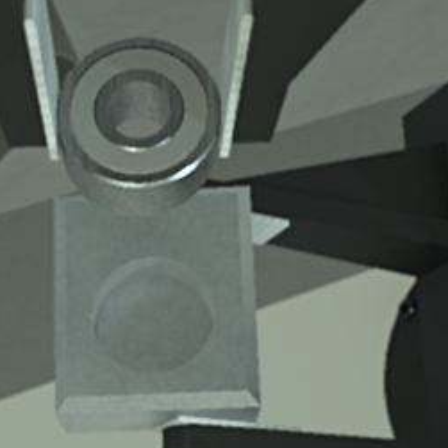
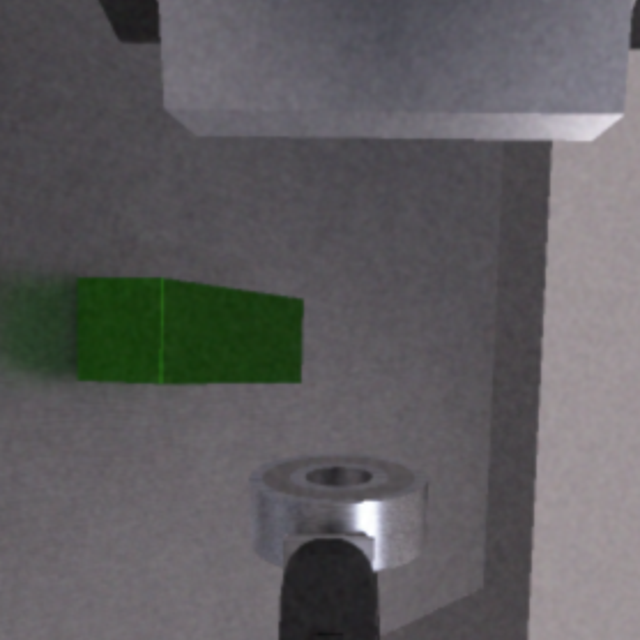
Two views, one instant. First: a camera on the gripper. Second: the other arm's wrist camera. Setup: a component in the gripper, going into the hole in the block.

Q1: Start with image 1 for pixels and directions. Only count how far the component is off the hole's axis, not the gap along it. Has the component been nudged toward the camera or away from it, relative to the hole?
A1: Away from it

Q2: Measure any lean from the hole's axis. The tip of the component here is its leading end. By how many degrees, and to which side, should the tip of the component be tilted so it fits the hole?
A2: 3° to the right

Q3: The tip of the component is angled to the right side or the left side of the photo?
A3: It is angled to the left side.

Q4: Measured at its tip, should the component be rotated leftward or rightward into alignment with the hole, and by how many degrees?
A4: Rightward, 3°
